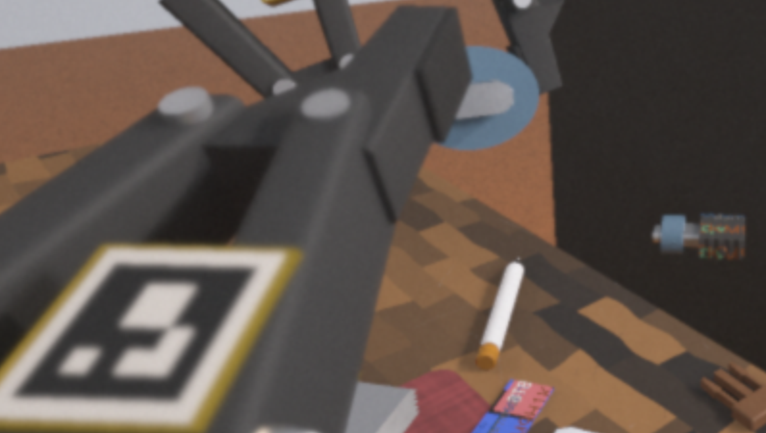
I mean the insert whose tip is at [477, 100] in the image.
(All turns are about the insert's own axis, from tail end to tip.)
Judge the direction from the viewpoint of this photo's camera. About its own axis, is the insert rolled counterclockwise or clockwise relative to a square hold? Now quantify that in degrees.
clockwise, 17 degrees
